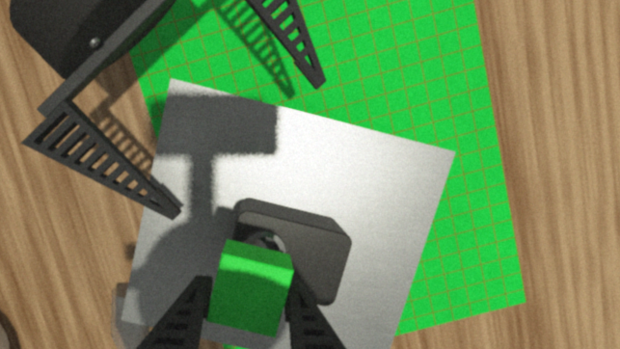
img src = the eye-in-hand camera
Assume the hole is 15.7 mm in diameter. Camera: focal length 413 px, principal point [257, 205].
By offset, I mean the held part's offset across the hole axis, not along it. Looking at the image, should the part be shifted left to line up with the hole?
No
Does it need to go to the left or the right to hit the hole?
right
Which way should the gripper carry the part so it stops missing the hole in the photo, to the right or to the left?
It should carry it to the right.
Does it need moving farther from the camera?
Yes.
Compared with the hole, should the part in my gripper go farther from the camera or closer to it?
It should go farther from the camera.
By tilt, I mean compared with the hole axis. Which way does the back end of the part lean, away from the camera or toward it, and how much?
Toward the camera, 1.6 degrees.
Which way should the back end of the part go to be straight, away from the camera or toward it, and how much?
Away from the camera, 1.6 degrees.
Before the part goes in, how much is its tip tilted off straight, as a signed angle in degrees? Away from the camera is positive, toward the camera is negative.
+1.6°
